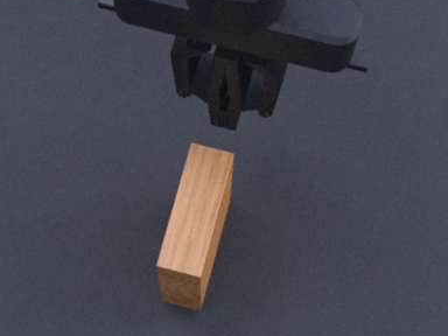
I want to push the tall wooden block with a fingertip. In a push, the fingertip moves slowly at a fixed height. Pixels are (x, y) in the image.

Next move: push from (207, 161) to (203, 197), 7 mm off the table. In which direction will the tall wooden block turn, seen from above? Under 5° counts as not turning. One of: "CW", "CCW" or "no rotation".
no rotation
